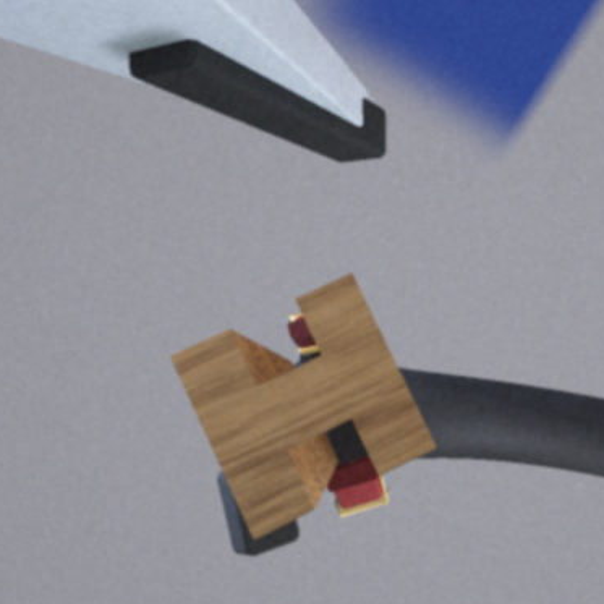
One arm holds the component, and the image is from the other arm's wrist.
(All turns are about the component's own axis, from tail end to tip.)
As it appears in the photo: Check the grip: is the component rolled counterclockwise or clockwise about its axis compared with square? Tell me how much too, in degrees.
counterclockwise, 11°
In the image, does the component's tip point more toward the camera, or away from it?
toward
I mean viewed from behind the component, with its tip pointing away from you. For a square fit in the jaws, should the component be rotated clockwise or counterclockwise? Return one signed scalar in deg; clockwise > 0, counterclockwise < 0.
-11
